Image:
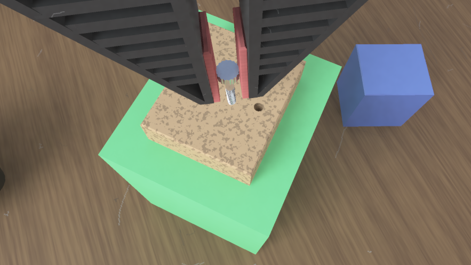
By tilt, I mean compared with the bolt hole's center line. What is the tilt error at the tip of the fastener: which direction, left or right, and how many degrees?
Right, 3°
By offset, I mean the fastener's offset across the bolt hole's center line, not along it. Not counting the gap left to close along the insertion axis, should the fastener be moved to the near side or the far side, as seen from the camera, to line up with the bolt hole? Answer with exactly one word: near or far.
far
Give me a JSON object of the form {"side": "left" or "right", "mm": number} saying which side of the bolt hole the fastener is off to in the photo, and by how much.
{"side": "left", "mm": 9.8}
